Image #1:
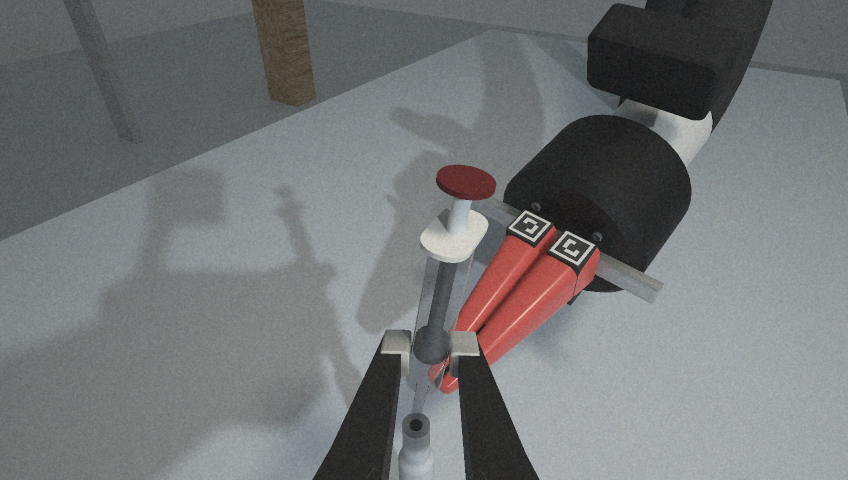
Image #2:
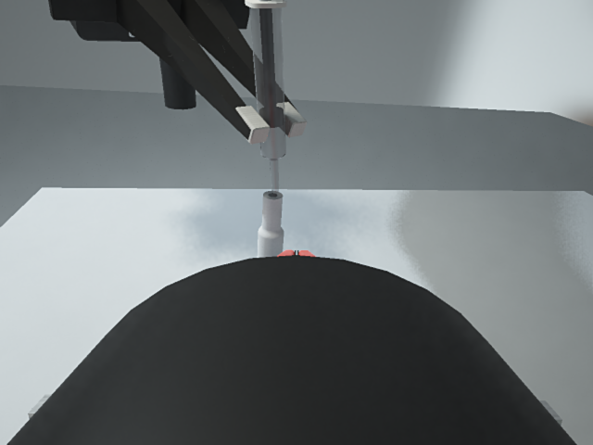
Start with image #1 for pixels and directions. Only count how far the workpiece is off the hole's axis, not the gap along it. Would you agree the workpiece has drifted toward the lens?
No
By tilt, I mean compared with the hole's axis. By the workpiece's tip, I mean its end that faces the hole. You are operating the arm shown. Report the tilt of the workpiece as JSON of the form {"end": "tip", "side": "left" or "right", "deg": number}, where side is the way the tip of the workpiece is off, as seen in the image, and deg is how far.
{"end": "tip", "side": "left", "deg": 7}
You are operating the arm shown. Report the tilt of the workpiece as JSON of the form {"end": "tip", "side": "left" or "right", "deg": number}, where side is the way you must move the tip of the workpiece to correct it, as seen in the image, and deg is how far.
{"end": "tip", "side": "right", "deg": 7}
